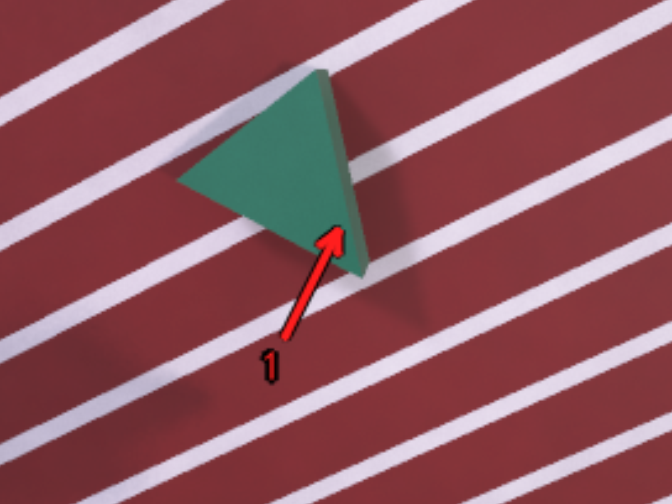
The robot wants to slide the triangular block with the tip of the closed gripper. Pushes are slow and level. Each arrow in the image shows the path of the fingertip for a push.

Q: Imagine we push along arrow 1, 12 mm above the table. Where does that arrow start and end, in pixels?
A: From (285, 336) to (337, 231)

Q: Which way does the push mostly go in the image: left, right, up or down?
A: up

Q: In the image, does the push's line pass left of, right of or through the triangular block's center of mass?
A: Right of it

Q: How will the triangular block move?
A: It slides, and turns counterclockwise by about 20° (seen from above).
